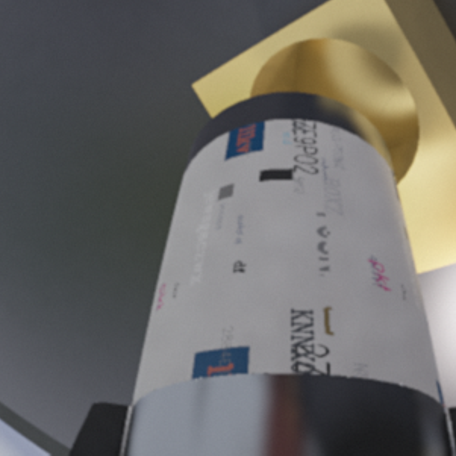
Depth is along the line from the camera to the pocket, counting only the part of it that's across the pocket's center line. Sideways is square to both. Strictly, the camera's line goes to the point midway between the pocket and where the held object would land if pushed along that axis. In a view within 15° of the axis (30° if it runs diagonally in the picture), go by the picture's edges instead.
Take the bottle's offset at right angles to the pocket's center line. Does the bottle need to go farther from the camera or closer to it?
Closer to the camera, by 1.4 mm.

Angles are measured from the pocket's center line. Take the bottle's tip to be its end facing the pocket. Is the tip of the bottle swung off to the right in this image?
No.

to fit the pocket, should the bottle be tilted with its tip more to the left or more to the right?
right
